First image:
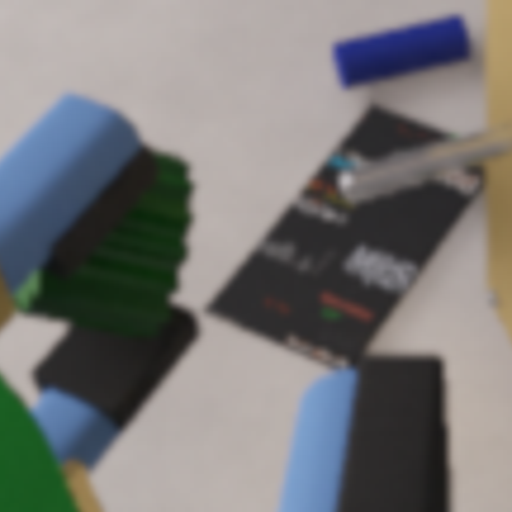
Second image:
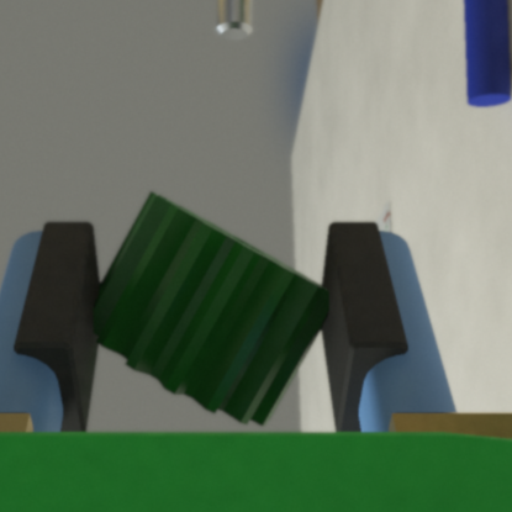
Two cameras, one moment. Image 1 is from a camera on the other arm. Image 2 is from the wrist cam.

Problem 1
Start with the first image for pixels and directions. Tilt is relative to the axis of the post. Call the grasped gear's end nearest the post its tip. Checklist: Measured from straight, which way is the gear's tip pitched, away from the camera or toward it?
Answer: The tip is pitched 14° away from the camera.

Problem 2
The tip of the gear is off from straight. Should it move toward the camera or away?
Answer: toward

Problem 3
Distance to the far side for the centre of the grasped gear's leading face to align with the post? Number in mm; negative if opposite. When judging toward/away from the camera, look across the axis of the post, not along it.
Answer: -1.0

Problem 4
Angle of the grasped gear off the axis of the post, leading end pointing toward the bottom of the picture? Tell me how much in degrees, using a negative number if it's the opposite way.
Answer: 29

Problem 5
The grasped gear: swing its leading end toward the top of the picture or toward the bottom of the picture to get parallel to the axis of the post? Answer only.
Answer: up
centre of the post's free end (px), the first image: (344, 187)
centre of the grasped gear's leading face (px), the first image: (163, 248)
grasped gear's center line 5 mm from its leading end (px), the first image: (134, 241)
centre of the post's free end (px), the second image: (234, 34)
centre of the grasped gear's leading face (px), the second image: (245, 243)
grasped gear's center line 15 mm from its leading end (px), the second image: (195, 333)
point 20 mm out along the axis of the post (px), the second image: (234, 162)
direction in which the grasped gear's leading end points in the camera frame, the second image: [0.49, -0.87, -0.07]
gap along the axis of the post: 32.2 mm
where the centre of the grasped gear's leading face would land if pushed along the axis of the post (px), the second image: (244, 34)
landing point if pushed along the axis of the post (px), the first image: (345, 194)

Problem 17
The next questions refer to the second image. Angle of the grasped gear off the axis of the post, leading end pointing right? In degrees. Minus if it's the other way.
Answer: 30

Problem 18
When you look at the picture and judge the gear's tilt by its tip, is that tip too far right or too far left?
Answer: The tip is too far right.
